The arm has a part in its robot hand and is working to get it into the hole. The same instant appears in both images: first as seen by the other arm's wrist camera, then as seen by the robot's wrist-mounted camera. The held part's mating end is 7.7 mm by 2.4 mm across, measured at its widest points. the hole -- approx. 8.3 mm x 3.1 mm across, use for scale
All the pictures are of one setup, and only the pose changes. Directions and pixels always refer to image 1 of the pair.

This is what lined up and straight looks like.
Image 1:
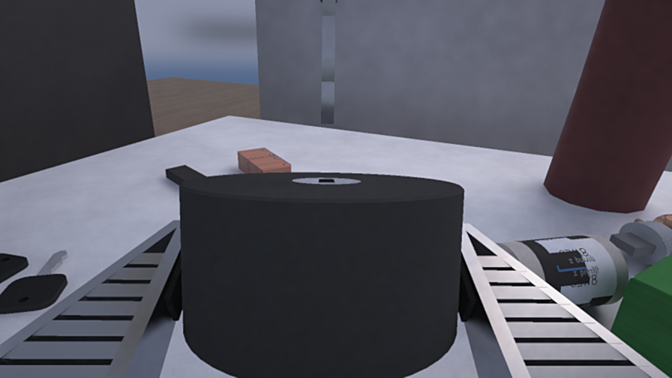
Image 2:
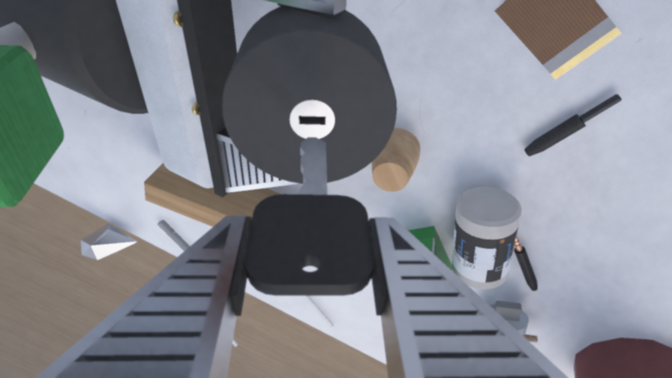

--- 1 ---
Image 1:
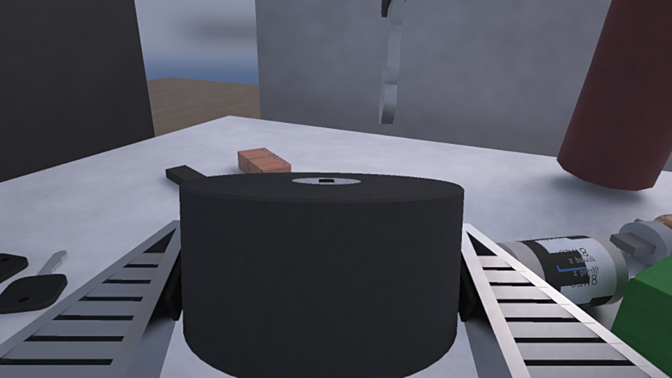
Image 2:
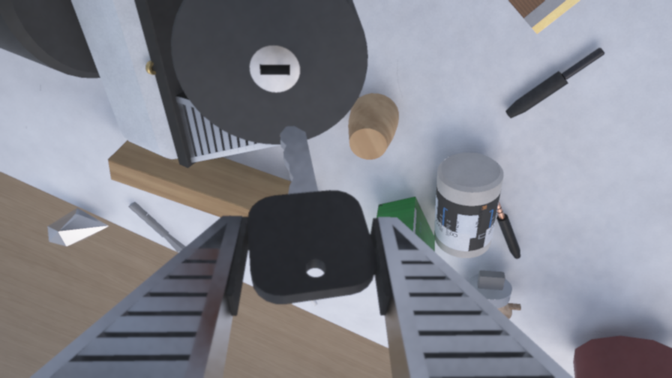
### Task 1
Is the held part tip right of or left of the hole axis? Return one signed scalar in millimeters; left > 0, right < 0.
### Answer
-11.7

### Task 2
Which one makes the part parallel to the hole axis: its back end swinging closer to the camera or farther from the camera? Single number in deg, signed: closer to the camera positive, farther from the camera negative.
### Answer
6

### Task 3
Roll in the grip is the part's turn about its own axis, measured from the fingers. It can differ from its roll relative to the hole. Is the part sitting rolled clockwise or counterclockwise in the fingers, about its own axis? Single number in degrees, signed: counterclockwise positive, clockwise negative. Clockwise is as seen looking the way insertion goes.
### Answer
-1

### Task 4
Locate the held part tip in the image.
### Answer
[385, 124]

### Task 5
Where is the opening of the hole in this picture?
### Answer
[326, 180]

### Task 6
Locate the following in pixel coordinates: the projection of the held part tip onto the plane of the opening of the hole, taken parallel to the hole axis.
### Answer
[384, 180]

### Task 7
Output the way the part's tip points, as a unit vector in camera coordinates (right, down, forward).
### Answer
[-0.09, 1.00, 0.00]

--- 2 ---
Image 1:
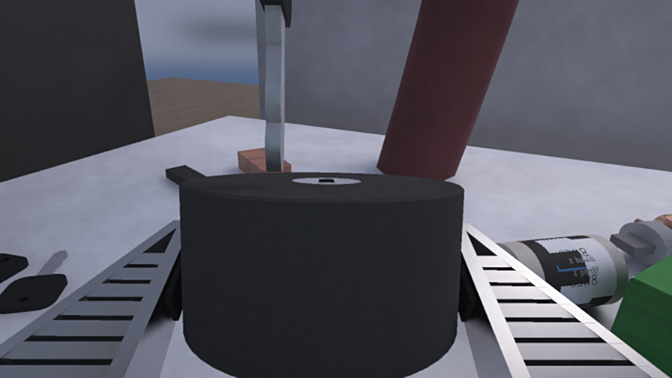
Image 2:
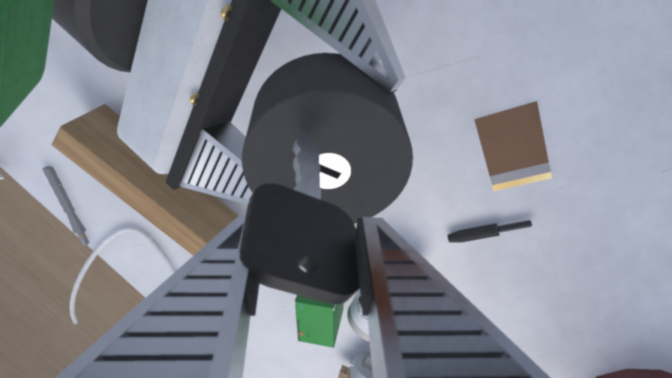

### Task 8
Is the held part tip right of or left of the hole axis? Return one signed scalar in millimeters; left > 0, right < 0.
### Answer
9.3

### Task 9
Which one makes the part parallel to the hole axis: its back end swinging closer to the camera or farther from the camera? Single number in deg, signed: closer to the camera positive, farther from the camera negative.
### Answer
1

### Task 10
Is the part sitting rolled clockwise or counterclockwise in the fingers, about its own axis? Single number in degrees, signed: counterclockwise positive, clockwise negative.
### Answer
-26

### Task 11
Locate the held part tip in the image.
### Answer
[274, 171]

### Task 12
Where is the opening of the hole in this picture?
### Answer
[326, 180]

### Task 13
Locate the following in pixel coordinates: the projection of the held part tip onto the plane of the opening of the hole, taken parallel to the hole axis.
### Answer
[274, 186]

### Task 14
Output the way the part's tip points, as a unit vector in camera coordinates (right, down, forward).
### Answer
[-0.02, 1.00, 0.10]

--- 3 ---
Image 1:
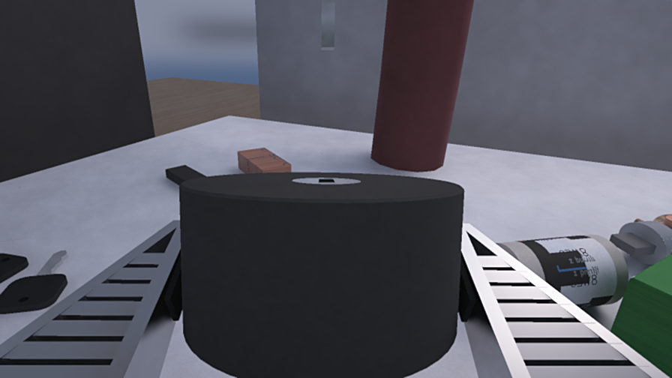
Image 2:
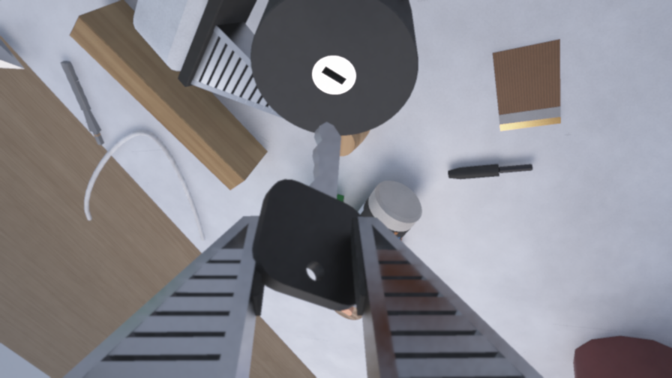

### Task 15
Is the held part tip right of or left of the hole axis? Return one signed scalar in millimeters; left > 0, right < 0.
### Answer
0.1

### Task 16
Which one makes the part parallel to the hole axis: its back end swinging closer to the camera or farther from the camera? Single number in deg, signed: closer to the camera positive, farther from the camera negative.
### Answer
0

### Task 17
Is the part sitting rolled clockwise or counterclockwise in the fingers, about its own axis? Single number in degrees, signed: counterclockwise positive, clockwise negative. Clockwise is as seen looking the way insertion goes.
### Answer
-30

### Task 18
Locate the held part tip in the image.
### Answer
[327, 48]

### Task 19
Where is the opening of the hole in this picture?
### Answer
[326, 180]

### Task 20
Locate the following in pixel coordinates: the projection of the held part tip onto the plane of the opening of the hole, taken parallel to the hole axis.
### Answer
[325, 181]

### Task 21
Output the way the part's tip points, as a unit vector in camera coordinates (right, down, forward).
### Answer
[-0.01, 0.99, 0.10]

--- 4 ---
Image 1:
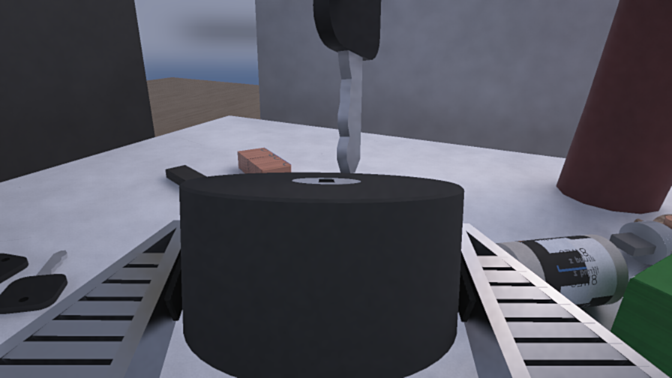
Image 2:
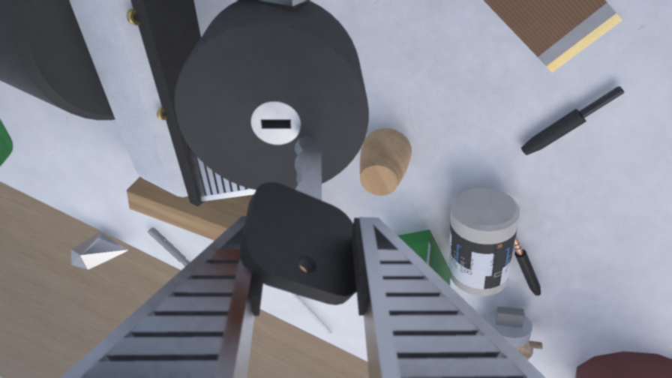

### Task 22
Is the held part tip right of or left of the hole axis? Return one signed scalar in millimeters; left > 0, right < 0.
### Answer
-4.4

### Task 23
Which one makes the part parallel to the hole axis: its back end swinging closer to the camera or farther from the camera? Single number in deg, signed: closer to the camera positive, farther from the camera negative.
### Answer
0

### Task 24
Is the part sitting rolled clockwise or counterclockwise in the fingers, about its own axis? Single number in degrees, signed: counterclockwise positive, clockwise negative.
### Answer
-28

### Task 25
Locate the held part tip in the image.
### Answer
[347, 172]

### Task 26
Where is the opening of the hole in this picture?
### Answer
[326, 180]

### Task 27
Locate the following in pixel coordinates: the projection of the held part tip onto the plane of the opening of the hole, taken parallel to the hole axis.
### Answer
[347, 177]

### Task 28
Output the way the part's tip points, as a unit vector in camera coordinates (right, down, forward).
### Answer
[-0.02, 0.99, 0.11]

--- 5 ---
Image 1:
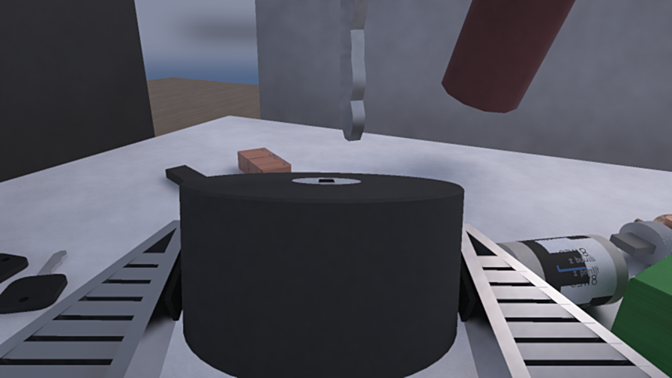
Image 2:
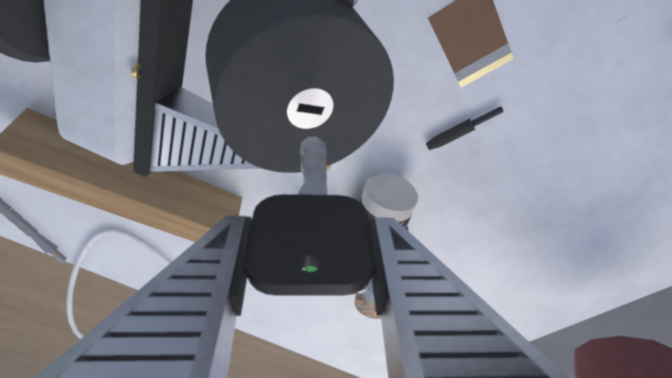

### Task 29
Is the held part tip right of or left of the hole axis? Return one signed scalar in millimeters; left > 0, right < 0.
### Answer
-5.0

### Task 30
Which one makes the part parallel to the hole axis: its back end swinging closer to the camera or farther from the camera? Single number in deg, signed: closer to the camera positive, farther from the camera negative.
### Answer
-17

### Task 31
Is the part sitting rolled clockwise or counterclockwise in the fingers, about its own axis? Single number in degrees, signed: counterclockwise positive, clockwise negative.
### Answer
0

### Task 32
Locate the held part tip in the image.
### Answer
[352, 139]

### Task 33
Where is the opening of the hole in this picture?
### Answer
[326, 180]

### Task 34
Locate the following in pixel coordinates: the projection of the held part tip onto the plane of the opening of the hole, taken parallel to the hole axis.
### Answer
[351, 181]

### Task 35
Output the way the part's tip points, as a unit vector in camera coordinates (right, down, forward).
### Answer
[0.00, 0.92, 0.40]
